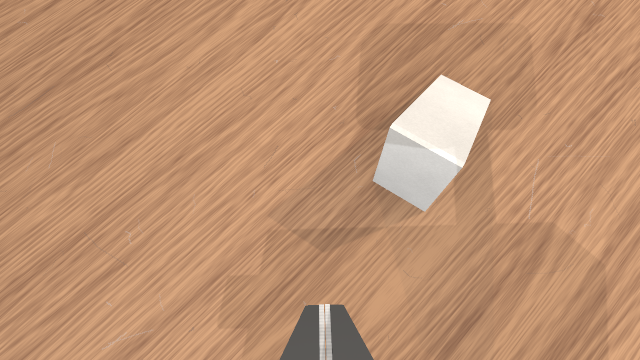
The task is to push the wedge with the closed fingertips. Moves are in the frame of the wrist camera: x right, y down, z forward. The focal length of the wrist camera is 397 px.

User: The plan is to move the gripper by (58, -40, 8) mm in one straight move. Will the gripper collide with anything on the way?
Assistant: No.

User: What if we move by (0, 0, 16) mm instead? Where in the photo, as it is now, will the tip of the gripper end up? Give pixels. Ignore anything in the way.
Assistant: (323, 293)

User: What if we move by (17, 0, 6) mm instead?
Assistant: (379, 301)

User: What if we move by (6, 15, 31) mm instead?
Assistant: (339, 324)

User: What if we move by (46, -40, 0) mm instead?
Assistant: (487, 168)
